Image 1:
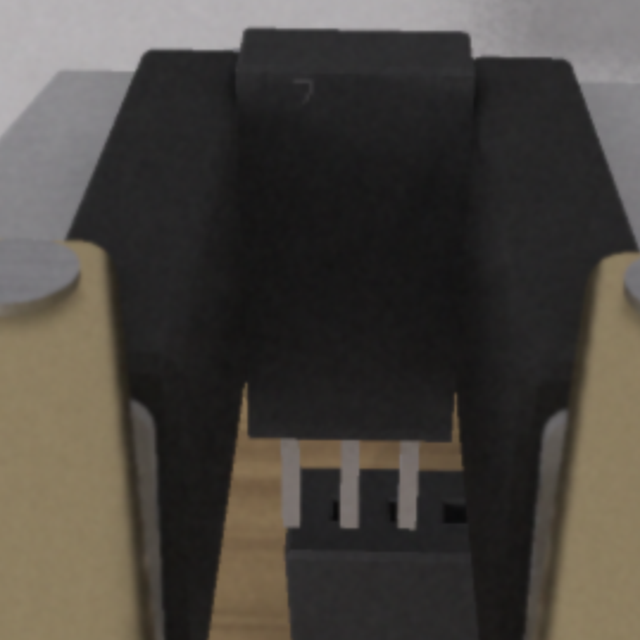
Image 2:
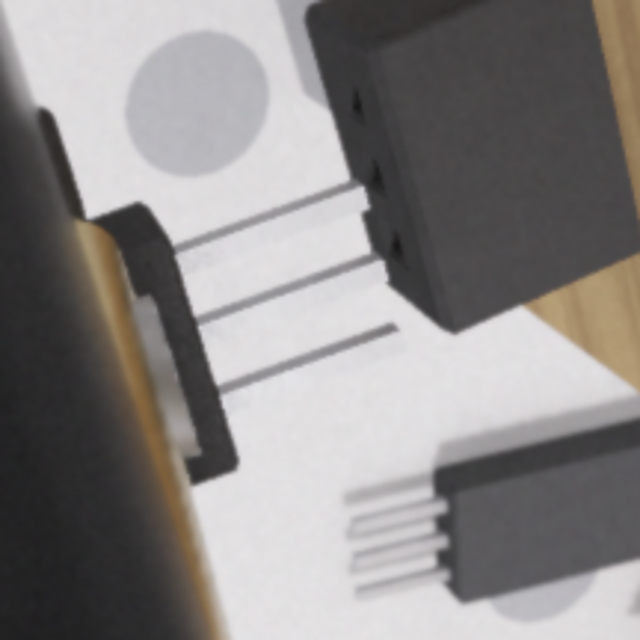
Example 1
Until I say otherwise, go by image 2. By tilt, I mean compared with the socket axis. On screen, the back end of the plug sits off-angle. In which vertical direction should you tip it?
Down
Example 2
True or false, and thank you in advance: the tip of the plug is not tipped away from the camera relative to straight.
True
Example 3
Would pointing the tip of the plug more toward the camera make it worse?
Yes
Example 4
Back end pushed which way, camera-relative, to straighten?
Toward the camera.
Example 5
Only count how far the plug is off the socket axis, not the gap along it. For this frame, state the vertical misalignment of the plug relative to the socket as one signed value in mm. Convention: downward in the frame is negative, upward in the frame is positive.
-3.7 mm
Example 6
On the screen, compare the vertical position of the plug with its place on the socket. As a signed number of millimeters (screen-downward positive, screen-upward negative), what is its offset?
+3.7 mm
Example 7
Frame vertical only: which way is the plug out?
Toward the bottom
